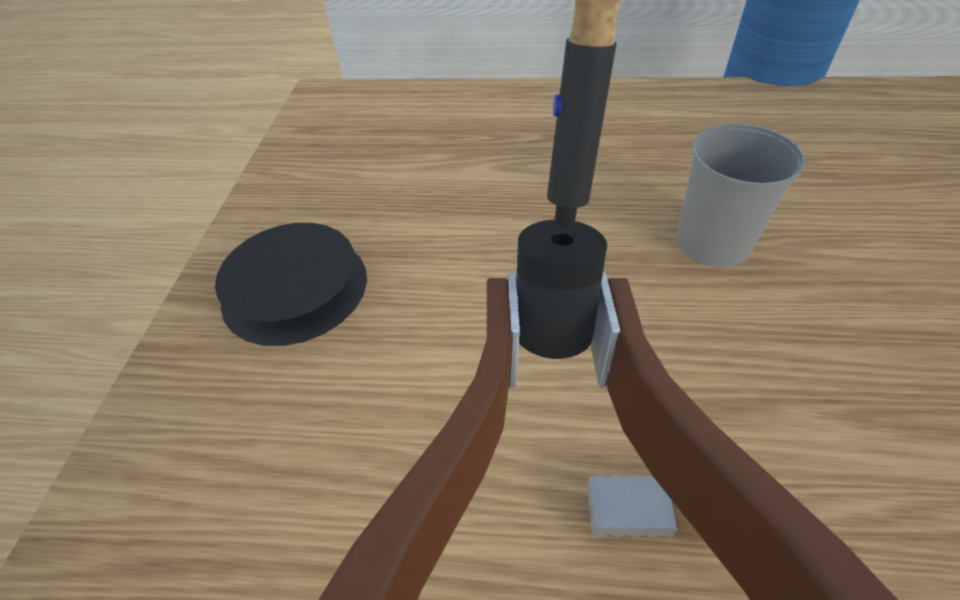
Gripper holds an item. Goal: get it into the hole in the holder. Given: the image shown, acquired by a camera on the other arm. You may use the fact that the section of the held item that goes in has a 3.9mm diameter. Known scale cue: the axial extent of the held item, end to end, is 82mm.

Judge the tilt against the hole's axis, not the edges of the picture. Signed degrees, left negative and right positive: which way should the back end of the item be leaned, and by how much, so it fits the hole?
-2°

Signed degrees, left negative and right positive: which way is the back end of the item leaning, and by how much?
+2°

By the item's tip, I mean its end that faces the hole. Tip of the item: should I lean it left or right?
Right.
